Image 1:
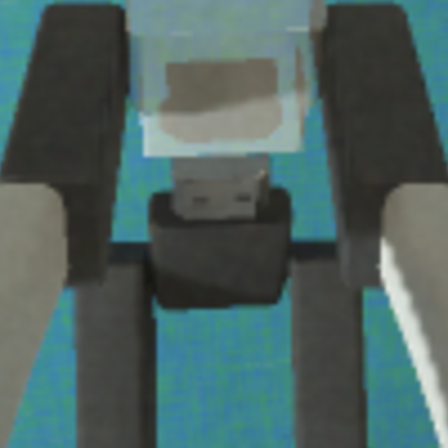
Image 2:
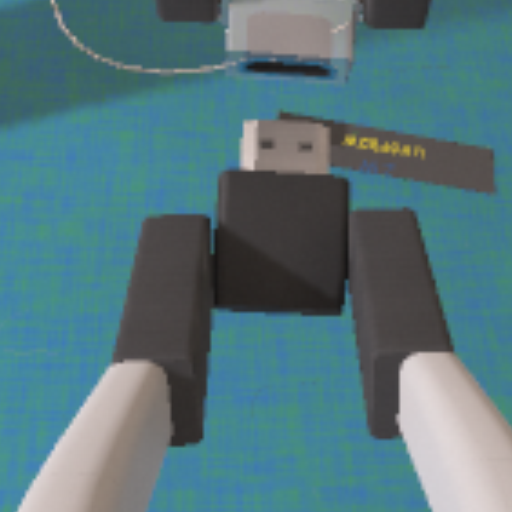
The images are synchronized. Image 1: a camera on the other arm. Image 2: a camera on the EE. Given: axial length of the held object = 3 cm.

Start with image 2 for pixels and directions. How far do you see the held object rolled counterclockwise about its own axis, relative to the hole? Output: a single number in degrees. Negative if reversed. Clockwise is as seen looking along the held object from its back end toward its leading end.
0
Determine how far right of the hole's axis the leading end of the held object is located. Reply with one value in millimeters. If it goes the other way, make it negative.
0
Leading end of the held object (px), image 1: [221, 166]
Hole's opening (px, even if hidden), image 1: [221, 119]
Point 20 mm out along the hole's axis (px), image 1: [219, 210]
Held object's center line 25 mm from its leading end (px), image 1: [219, 270]
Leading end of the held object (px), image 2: [286, 124]
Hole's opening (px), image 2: [288, 68]
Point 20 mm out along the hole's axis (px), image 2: [283, 183]
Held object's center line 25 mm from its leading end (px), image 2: [279, 277]
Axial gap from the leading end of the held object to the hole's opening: 10 mm
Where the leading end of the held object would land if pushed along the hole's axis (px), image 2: [288, 68]
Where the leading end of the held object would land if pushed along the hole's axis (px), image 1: [222, 119]
